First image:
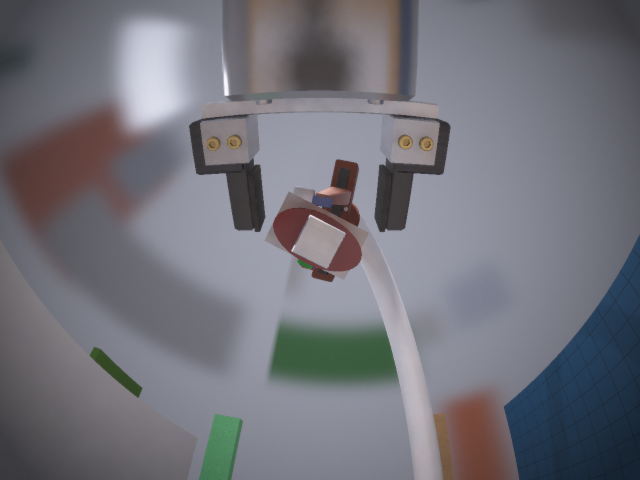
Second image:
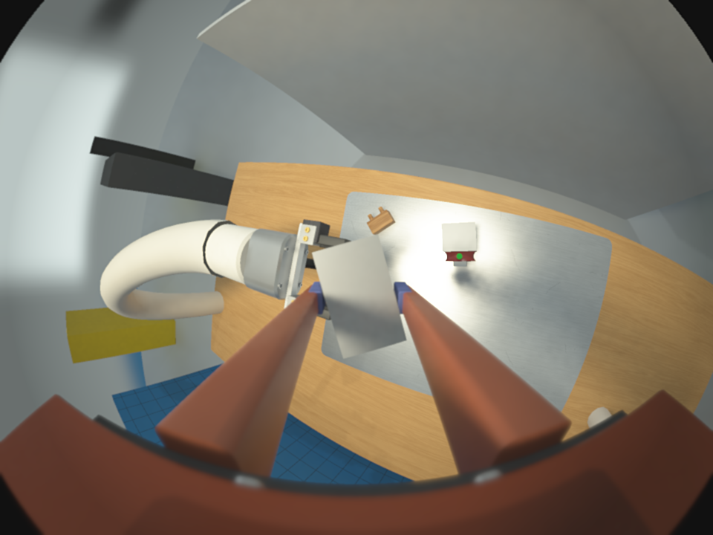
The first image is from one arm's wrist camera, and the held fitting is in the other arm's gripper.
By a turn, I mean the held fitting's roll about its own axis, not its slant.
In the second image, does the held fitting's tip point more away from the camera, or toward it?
Away

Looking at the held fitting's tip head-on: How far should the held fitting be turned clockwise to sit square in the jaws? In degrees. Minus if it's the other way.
-15.7

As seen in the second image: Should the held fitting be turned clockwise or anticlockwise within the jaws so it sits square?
Clockwise
